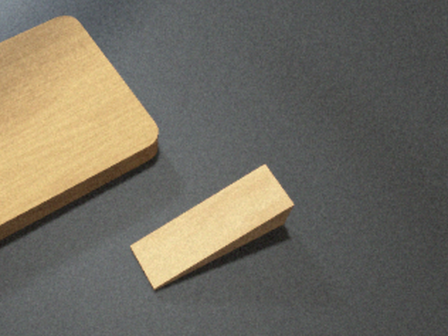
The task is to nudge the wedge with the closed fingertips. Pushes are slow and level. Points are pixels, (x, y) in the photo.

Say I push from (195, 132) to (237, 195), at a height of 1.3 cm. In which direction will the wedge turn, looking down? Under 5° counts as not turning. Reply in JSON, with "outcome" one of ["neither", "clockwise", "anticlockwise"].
{"outcome": "clockwise"}
